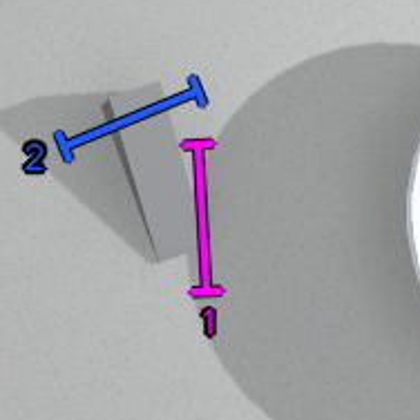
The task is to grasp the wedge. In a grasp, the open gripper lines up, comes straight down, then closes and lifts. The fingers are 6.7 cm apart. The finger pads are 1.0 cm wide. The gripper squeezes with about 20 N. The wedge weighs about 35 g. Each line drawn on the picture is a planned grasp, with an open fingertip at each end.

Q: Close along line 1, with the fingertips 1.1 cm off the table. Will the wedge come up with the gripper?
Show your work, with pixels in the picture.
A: Open fingertips: (197, 144) and (206, 291)
Way in: clear.
The fingers overlap it by 0.4 cm from their tips.
They only catch its edge, so the first finger pushes it aside.
Answer: No.
